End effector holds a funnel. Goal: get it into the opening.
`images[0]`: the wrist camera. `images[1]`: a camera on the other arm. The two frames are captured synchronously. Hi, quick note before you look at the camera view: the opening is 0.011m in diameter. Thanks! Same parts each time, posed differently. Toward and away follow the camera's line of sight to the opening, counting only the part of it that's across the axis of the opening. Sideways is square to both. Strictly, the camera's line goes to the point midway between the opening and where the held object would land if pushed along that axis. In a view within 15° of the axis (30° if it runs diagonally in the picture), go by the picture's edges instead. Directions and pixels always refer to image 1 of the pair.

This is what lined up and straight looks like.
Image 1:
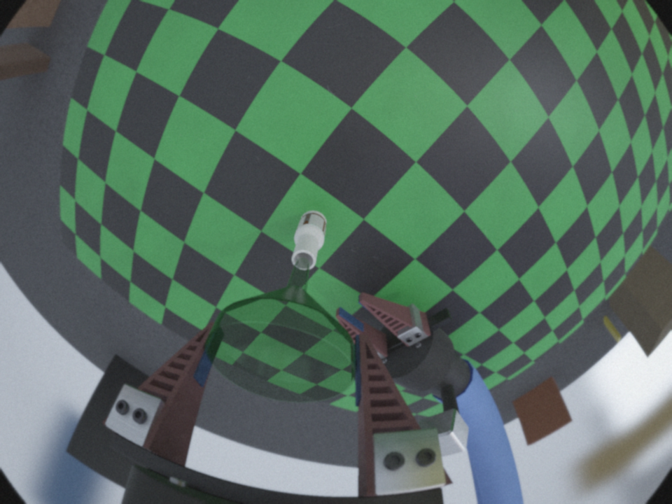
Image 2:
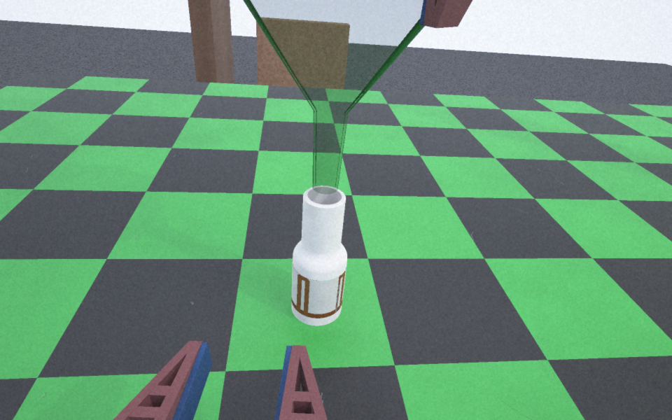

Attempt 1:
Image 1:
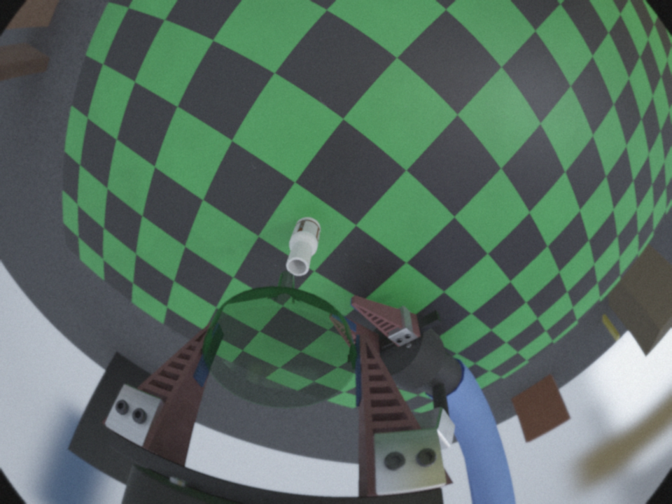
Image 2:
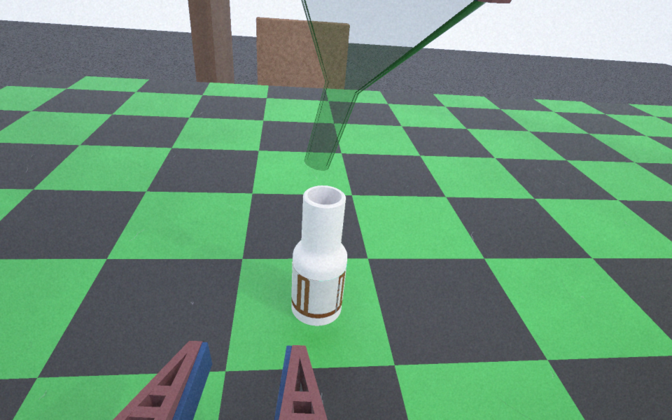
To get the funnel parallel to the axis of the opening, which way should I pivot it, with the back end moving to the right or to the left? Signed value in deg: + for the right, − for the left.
-5
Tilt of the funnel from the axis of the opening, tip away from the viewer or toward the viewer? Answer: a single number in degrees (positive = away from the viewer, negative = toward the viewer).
13
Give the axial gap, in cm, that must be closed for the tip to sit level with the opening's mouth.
0.94 cm

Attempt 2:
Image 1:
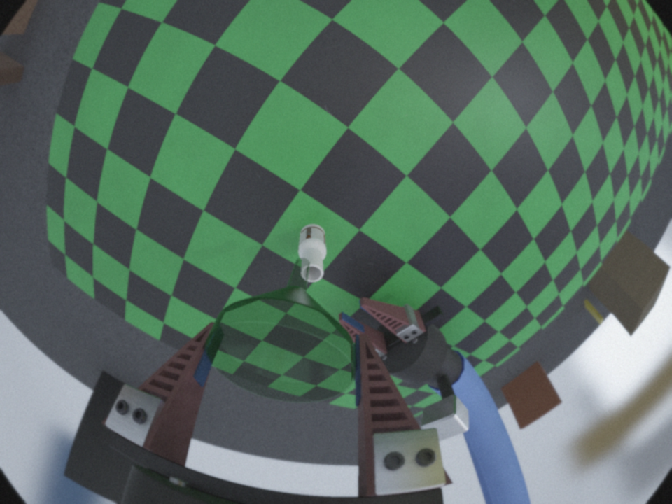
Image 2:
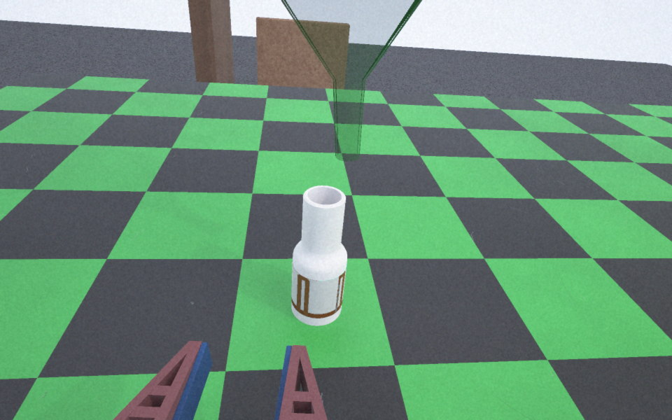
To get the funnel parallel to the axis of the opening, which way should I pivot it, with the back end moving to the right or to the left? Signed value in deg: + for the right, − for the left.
6
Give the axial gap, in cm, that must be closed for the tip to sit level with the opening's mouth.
0.82 cm

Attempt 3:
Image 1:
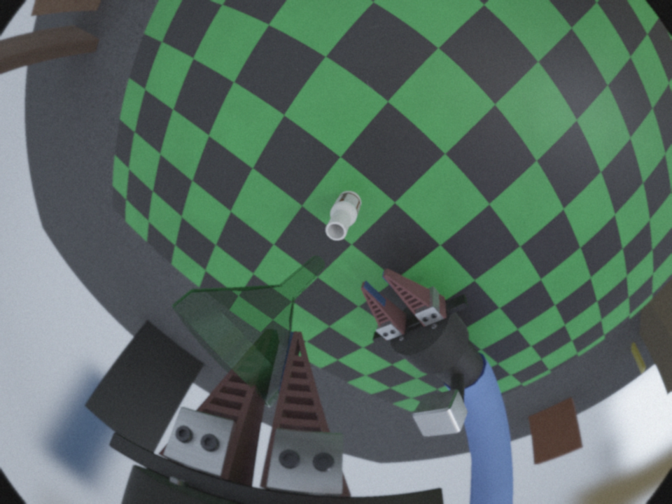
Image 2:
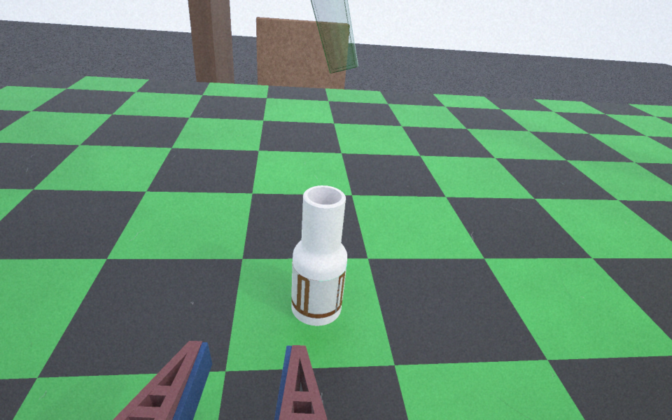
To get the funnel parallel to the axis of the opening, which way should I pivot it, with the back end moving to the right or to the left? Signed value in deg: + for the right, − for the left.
17
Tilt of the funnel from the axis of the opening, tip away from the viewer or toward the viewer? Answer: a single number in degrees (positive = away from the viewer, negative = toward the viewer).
-13
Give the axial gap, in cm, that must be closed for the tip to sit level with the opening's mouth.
3.87 cm

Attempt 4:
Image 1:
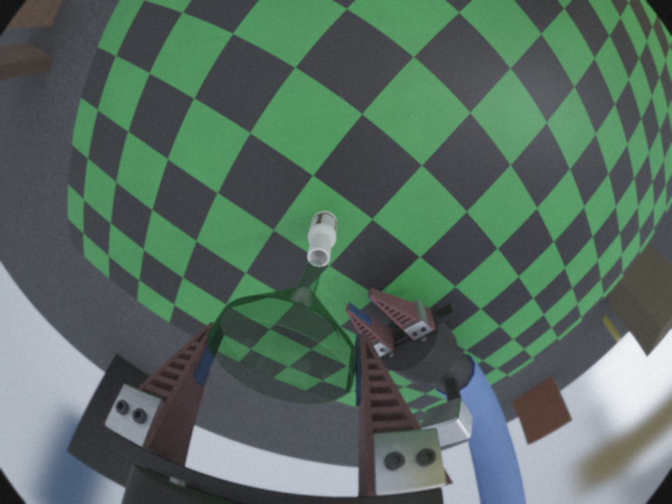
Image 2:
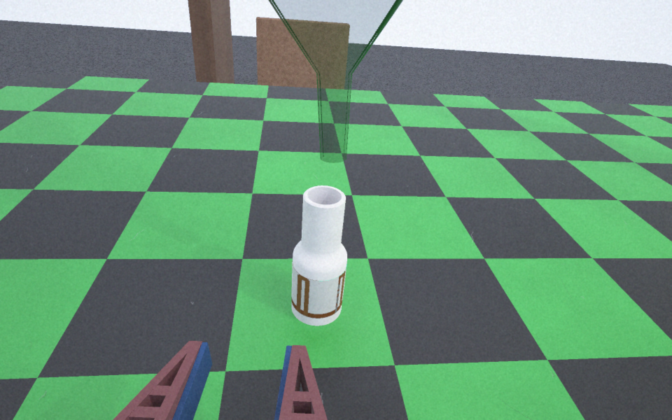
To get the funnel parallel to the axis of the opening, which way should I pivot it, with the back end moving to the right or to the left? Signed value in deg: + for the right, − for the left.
7
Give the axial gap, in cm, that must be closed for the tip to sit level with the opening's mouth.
1.22 cm

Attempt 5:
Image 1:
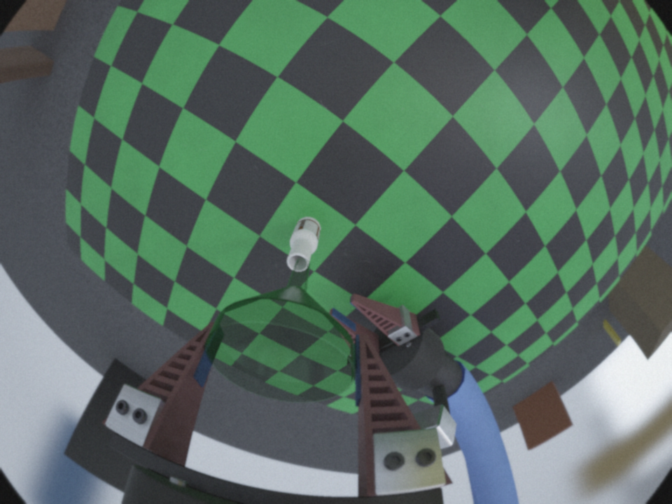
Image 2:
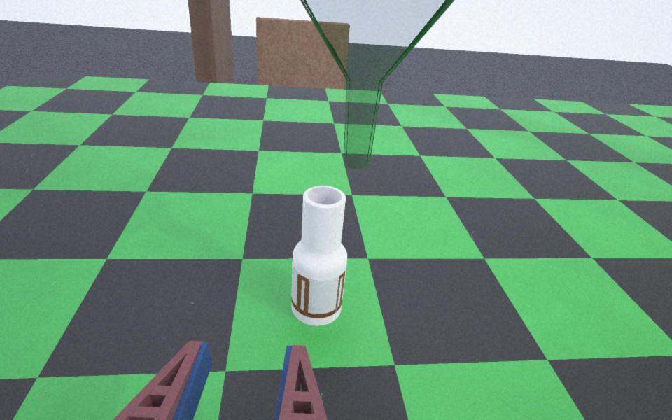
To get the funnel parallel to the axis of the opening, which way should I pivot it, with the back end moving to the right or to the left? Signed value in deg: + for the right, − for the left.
0
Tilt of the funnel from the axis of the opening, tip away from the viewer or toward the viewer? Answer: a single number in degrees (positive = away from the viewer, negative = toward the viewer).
-1
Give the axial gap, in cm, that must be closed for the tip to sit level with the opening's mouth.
1.18 cm
